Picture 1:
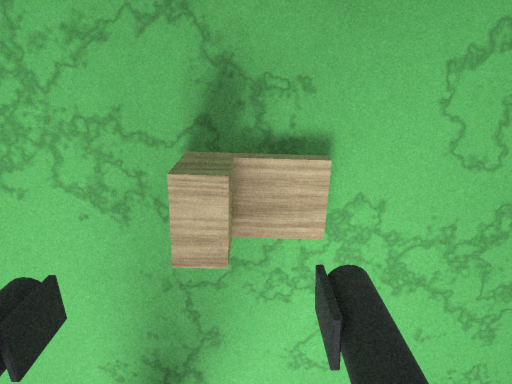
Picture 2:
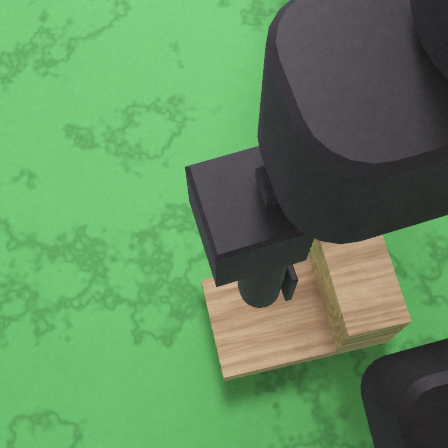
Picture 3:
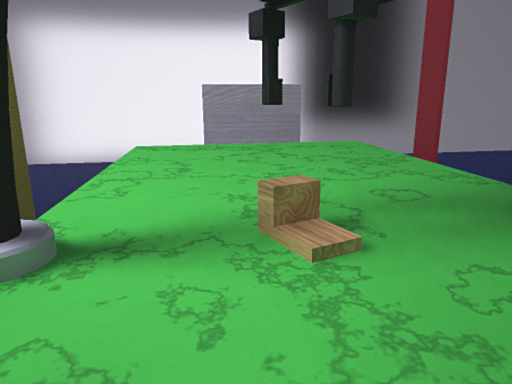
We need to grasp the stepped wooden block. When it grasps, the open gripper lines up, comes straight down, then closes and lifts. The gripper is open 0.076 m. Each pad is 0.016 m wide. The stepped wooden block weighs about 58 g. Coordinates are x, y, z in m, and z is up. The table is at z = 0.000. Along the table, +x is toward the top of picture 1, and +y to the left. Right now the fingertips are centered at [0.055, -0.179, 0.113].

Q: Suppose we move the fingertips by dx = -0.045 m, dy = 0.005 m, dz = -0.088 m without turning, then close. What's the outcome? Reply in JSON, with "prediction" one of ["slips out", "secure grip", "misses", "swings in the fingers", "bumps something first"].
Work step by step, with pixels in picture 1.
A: Open fingertips: [145, 270] and [277, 265]
Their height above the table: 0.025 m
Way in: clear.
Between the pads: nothing. They close 0.005 m to the side of it.
Answer: {"prediction": "misses"}
